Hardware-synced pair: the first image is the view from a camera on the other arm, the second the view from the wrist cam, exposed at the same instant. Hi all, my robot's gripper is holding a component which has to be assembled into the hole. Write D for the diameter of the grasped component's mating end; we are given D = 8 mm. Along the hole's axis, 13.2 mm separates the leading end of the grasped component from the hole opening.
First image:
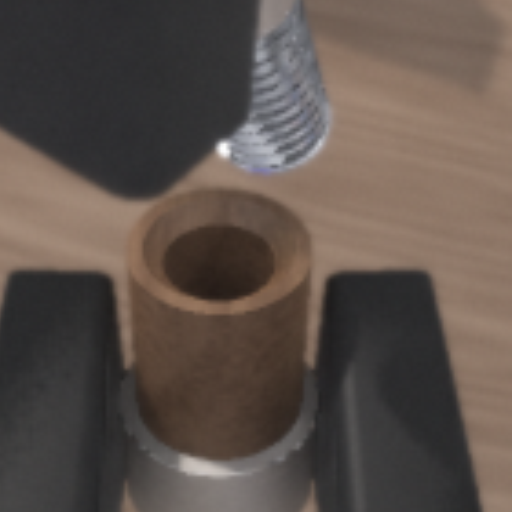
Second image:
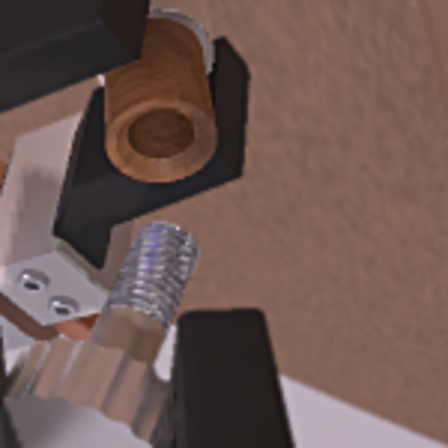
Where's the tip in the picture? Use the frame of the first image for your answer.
(274, 128)
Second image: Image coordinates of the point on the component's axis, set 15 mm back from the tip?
(127, 337)
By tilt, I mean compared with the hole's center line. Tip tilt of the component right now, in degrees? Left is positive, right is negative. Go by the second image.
-20.7°
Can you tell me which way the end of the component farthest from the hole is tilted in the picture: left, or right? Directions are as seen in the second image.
Left
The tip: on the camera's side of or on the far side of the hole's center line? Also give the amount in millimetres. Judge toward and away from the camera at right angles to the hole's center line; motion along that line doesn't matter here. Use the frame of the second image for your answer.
4.4 mm to the far side
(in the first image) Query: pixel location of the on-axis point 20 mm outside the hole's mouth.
(219, 24)
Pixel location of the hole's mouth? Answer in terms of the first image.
(219, 247)
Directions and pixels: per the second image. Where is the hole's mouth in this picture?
(161, 142)
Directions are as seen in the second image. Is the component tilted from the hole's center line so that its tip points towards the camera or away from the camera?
away
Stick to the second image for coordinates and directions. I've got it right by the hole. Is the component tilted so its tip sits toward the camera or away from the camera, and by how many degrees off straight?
Tip away from the camera, 3.0°
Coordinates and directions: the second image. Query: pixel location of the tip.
(168, 243)
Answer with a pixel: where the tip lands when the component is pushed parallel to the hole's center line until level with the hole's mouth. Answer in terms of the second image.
(162, 167)
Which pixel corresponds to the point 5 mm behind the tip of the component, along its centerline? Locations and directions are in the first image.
(260, 84)
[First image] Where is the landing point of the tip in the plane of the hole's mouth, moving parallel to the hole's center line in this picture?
(269, 269)
